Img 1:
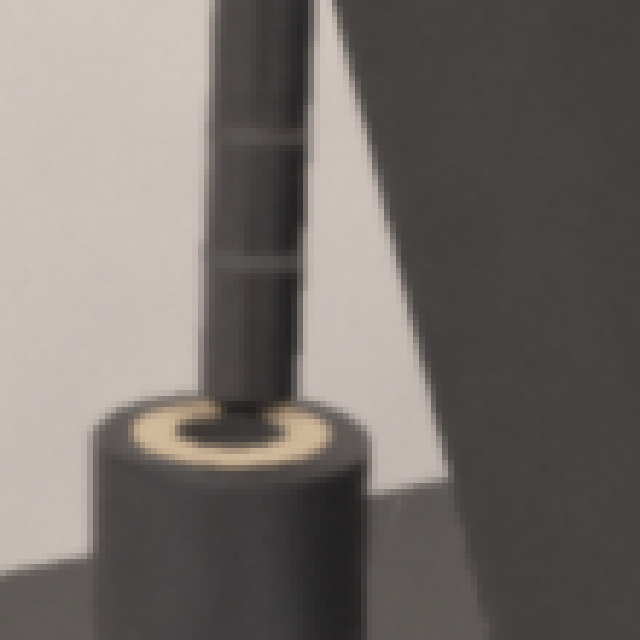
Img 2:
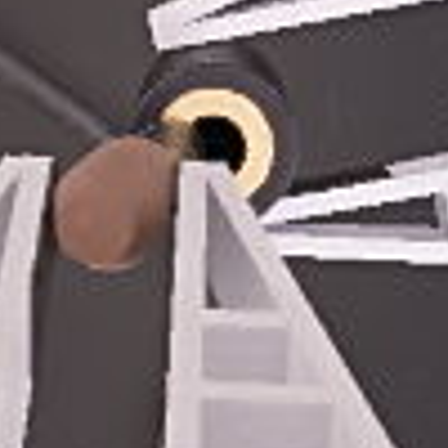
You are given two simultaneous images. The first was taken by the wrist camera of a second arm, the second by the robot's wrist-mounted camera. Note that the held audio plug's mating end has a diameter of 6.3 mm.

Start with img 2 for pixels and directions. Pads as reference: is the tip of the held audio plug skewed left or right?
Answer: right
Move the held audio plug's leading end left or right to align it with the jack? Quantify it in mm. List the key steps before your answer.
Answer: Tip at [173, 147], jack at [212, 148]
Gap along the axis ≈ 0.4 mm
Pushed straight in, it lands at [173, 147]
Its miss has a component of 38.9 px left
Scale that way ≈ 10.0 px/mm
Offset = 38.9 / 10.0 = 3.9 mm
Answer: right, 3.9 mm
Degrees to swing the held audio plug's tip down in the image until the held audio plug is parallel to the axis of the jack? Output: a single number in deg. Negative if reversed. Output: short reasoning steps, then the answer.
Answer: Tip at [173, 147]
50 mm back along its center line: [95, 226]
If it were straight, that would be at [163, 227]
The difference has a component of 0.3 px up in the image
At about 12.45 px/mm, that's 0.3 / 12.45 = 0.0 mm
Its back end leans asin(0.0 / 50) = 0° that way
Answer: 0
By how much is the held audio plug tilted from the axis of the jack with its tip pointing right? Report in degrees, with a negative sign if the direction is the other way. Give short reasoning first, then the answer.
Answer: Tip at [173, 147]
50 mm back along its center line: [95, 226]
If it were straight, that would be at [163, 227]
The difference has a component of 68.4 px left
At about 12.6 px/mm, that's 68.4 / 12.6 = 5.4 mm
Its back end leans asin(5.4 / 50) = 6° that way, so its tip points right
Answer: 6
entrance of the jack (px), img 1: [230, 432]
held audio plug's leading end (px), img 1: [247, 407]
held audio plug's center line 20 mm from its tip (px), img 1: [260, 80]
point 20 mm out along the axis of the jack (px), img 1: [235, 106]
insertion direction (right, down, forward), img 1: [-0.03, 0.92, 0.39]
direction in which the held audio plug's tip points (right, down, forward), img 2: [0.13, -0.13, 0.98]
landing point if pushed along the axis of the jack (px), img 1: [247, 413]
